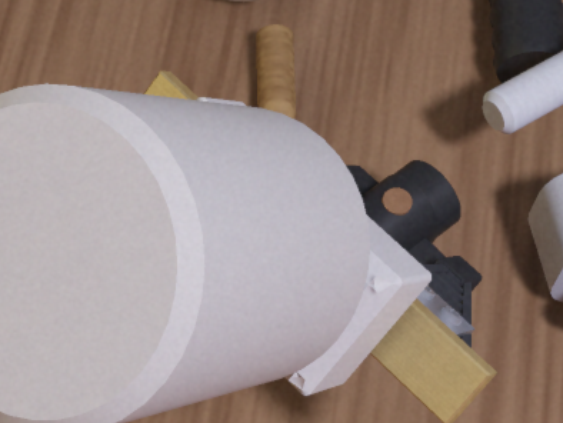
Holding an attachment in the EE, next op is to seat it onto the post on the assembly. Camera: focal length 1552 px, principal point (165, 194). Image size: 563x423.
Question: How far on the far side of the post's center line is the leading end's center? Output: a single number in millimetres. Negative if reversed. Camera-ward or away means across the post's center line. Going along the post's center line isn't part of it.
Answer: 9.4
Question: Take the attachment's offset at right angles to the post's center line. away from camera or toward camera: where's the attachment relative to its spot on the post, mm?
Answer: away from camera, 9.4 mm
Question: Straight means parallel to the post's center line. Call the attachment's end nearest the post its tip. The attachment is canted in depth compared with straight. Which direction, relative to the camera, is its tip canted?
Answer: Away from the camera
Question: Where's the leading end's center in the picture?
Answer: (434, 191)
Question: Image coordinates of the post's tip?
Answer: (493, 115)
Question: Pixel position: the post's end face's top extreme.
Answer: (485, 101)
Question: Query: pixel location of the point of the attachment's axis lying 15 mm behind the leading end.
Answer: (392, 222)
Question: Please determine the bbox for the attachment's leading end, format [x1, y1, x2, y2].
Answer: [407, 159, 461, 223]
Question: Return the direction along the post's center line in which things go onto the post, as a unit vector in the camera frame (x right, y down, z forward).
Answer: [0.85, -0.45, 0.29]
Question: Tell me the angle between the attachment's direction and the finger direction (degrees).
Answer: 50 degrees
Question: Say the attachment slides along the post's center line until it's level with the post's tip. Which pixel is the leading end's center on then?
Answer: (496, 156)
